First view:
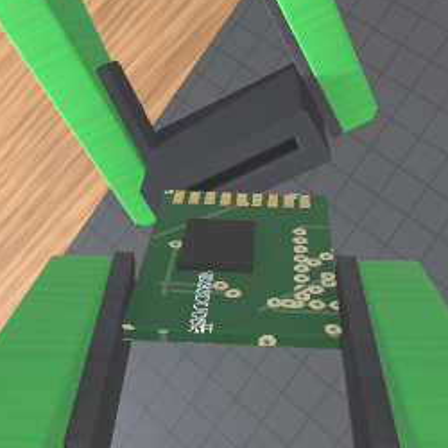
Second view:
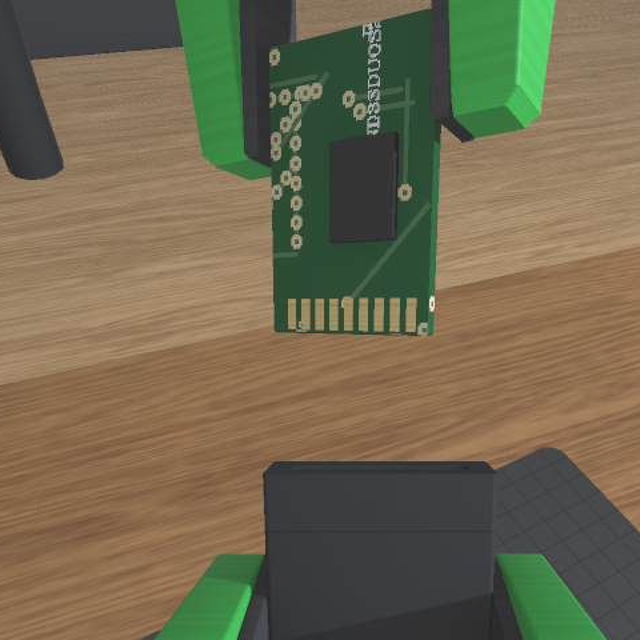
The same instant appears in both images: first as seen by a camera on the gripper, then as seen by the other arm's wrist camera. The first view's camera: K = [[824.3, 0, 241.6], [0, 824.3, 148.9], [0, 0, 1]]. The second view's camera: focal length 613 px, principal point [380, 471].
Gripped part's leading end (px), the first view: [245, 197]
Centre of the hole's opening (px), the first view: [234, 175]
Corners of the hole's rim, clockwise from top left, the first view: [170, 199], [294, 139], [300, 150], [176, 208]
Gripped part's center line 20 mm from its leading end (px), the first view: [237, 277]
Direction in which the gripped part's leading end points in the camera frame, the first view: [0.05, -0.37, 0.93]
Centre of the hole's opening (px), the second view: [380, 467]
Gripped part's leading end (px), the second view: [349, 334]
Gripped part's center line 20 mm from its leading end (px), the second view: [350, 147]
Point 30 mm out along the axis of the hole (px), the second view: [380, 216]
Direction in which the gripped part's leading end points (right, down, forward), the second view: [-0.02, 0.97, 0.22]
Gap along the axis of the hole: 1.64 cm
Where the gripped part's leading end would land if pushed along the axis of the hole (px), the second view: [350, 471]
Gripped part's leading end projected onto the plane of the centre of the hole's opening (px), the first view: [246, 148]
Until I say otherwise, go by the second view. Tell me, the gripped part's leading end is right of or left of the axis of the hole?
Left
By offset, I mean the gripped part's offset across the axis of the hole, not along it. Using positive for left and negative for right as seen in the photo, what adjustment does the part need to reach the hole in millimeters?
-3.7 mm
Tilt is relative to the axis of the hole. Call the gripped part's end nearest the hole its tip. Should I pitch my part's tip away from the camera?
No.
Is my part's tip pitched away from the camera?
Yes.
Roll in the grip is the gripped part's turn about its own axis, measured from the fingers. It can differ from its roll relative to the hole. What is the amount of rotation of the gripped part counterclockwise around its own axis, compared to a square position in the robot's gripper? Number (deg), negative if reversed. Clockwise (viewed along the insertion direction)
0
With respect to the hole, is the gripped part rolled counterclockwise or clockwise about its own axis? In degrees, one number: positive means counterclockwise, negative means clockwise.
-29
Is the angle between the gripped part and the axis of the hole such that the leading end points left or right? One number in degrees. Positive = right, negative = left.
-1
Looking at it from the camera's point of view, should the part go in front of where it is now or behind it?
behind
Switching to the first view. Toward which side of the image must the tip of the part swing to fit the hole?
Left
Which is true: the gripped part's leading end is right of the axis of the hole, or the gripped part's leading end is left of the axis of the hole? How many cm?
0.16 cm right
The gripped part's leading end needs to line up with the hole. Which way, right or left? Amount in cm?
0.16 cm left
